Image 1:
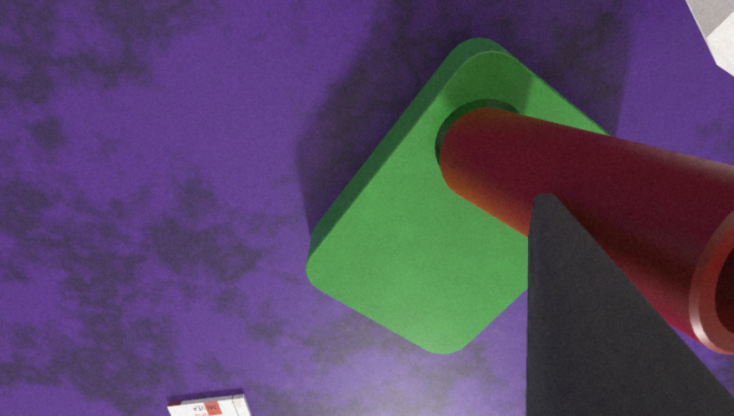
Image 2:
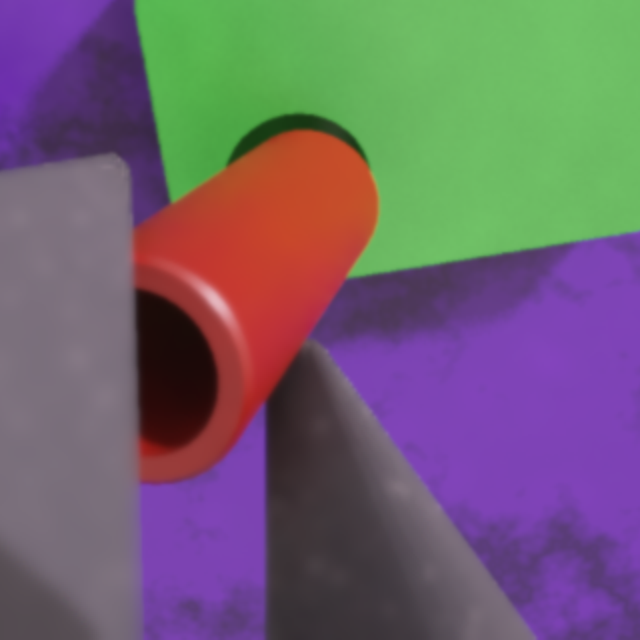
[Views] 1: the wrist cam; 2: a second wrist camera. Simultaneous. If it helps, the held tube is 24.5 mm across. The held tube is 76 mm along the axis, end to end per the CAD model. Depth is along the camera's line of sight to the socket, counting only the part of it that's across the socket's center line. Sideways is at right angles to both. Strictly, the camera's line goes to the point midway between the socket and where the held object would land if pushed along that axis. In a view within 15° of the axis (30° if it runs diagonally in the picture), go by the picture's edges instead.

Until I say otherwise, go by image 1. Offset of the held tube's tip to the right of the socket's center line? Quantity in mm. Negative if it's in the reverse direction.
-1
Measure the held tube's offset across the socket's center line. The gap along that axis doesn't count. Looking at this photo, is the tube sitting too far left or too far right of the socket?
It's sitting too far left.
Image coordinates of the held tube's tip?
(482,154)
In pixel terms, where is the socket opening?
(482,145)
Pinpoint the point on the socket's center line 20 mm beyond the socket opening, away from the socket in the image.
(498,176)
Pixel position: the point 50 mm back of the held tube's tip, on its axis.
(622,213)
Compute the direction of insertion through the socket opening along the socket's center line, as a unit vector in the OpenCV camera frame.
[0.00, -0.47, 0.88]
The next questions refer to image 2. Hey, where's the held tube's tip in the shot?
(306,202)
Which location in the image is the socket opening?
(297,185)
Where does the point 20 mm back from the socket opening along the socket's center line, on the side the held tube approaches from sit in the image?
(309,224)
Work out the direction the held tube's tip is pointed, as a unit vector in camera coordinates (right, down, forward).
[0.32, -0.13, 0.94]
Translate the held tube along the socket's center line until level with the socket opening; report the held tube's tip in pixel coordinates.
(302,190)
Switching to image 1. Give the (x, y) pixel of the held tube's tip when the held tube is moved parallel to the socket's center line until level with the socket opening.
(477,145)
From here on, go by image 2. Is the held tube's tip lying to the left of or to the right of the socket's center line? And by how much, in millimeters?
Right, 1 mm
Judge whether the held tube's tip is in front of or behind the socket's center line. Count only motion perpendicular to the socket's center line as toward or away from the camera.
Behind
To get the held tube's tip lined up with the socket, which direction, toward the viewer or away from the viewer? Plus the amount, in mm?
Toward, 1 mm
